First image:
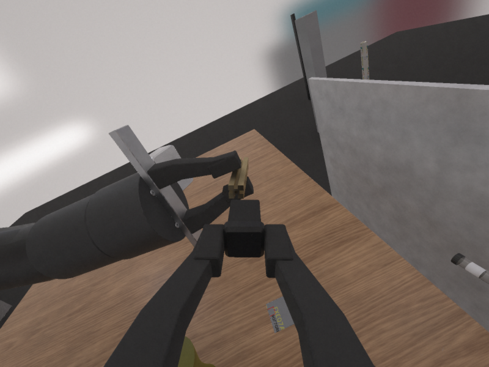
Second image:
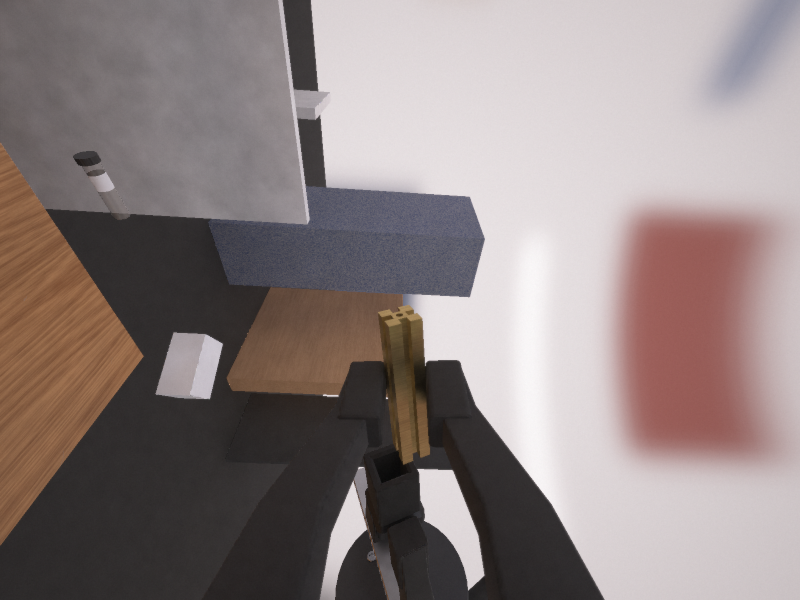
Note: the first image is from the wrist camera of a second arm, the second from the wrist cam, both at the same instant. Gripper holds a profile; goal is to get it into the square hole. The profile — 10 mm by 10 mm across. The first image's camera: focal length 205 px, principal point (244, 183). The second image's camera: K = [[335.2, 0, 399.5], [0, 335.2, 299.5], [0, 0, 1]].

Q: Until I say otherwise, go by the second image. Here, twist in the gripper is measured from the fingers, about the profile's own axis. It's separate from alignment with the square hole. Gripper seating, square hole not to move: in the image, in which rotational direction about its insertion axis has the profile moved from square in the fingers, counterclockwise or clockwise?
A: Counterclockwise
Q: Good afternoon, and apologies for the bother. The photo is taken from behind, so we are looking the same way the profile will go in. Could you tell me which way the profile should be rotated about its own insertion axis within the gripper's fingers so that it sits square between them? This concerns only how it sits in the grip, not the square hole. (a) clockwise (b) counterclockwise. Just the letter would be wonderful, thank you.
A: a
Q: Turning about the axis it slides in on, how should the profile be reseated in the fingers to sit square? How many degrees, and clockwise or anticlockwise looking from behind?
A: 23 degrees clockwise
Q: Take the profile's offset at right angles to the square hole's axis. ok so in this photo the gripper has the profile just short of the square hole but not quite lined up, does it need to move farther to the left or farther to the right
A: farther to the left
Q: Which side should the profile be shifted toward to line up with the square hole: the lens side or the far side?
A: the far side
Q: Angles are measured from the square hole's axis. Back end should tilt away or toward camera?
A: toward
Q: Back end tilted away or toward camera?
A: away
